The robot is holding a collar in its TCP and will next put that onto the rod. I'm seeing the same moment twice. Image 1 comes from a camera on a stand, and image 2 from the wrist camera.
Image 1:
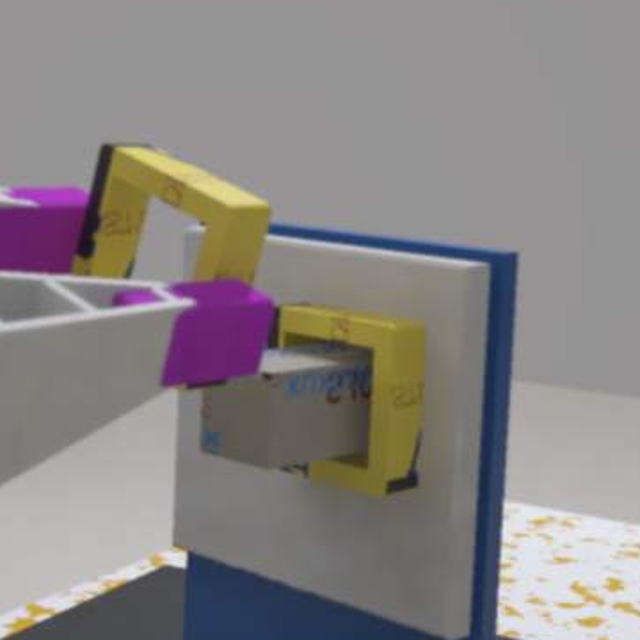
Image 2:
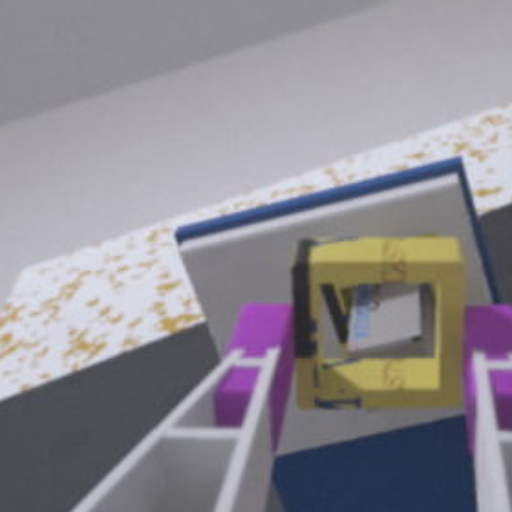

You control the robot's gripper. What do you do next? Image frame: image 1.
Turn the collar 16 degrees anticlockwise, as seen from its tail end. Shift the collar 22.8 mm toward the bottom of the picture and 9.5 mm further from the camera. Then push it straight on.
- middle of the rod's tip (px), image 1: (234, 413)
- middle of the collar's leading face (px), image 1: (184, 262)
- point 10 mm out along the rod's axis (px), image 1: (187, 420)
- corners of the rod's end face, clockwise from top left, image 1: (203, 358), (271, 373), (267, 470), (199, 451)
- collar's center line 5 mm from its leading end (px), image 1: (159, 264)
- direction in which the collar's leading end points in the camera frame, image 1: [0.69, -0.03, 0.72]
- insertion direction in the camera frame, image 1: [0.71, -0.03, 0.70]
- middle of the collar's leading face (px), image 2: (378, 309)
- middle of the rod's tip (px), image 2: (393, 374)
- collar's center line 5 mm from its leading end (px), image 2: (378, 325)
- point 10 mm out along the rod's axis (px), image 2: (393, 407)
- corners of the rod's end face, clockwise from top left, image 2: (347, 352), (420, 334), (439, 396), (368, 412)
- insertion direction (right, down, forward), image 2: [0.00, -0.33, 0.95]
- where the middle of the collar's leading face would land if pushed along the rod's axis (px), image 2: (381, 263)
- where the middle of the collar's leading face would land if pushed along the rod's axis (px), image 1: (261, 257)
